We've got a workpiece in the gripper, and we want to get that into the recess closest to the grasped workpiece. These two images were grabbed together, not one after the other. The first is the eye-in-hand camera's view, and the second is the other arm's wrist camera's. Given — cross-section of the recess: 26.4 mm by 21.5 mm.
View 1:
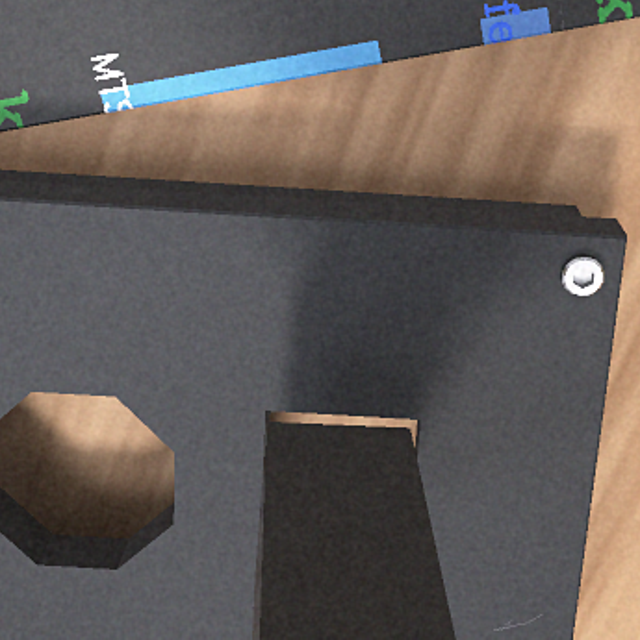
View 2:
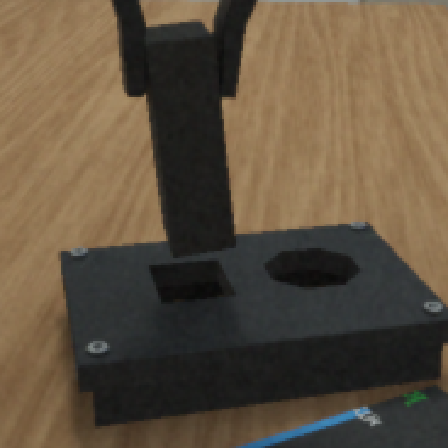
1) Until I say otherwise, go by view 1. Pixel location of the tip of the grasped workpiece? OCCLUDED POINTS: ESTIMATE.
(331, 502)

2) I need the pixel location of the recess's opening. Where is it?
(338, 498)

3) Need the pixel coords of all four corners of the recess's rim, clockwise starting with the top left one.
(265, 410), (420, 420), (407, 581), (259, 573)

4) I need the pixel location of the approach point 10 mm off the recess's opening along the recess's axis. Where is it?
(334, 540)

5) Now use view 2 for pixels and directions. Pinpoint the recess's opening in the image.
(190, 280)

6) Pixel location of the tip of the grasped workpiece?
(198, 238)

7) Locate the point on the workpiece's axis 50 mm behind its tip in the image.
(178, 64)

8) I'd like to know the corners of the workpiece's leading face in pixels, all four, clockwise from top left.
(165, 229), (220, 219), (234, 247), (175, 258)

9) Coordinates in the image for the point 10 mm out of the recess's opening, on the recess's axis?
(190, 248)

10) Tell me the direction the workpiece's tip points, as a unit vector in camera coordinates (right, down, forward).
[0.08, 0.94, 0.33]

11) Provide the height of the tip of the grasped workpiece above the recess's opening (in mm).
17.6 mm

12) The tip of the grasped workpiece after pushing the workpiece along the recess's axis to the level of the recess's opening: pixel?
(199, 295)

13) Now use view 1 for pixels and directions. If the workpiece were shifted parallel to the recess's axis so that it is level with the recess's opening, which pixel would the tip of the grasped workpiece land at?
(337, 431)

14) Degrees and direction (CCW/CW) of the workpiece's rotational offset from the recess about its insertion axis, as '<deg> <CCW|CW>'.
2 CW

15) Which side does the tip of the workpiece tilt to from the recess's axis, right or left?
Left

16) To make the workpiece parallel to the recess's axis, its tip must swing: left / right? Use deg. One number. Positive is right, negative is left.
+5

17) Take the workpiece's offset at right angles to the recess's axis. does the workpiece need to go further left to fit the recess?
no

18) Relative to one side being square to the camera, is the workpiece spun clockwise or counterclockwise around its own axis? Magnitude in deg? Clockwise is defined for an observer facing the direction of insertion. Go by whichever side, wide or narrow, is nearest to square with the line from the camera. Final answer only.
Clockwise, 8 degrees

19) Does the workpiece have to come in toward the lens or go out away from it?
out
